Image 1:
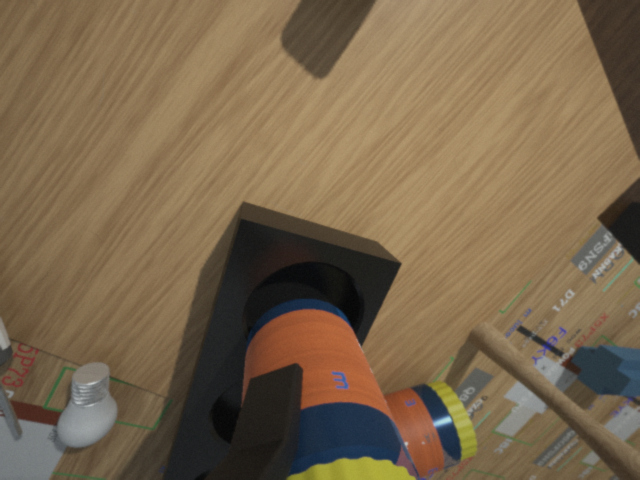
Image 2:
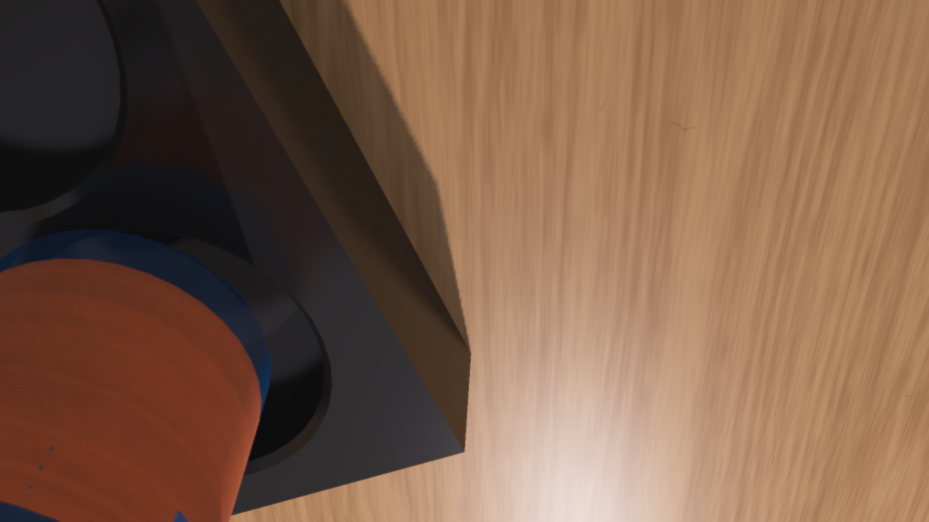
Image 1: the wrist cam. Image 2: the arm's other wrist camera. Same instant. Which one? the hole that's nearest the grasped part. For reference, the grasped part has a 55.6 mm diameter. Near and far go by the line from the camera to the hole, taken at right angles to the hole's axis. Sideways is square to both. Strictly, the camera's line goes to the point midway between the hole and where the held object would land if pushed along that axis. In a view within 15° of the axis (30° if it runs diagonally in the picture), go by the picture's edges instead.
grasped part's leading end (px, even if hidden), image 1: (300, 342)
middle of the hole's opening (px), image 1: (306, 317)
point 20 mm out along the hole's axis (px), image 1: (313, 343)
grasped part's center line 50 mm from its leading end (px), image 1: (317, 433)
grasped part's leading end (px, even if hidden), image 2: (128, 348)
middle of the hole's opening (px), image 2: (169, 366)
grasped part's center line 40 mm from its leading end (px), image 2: (41, 510)
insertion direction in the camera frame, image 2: [0.05, -0.55, 0.83]
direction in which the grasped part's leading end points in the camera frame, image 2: [0.01, -0.54, 0.84]
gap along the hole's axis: 0.007 m
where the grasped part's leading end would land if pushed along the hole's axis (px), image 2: (140, 326)
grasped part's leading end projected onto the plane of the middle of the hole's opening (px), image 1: (298, 334)

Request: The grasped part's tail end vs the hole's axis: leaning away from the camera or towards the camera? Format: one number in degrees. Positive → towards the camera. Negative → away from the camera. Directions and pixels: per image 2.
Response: 2

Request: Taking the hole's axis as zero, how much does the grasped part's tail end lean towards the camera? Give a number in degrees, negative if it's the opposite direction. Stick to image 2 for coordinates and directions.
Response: 2

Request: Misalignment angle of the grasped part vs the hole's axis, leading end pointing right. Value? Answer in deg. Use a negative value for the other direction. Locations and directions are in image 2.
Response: -2

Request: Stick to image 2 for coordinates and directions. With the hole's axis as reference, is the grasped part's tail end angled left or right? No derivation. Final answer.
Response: right

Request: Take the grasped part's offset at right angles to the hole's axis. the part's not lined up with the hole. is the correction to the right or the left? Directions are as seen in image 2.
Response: to the right

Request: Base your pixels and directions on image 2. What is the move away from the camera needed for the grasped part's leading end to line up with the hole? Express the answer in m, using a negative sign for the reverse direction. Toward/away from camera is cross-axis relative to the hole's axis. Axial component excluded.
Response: 0.007

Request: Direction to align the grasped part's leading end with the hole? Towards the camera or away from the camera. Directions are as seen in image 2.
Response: away

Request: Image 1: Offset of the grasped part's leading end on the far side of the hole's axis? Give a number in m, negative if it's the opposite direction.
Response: 0.009
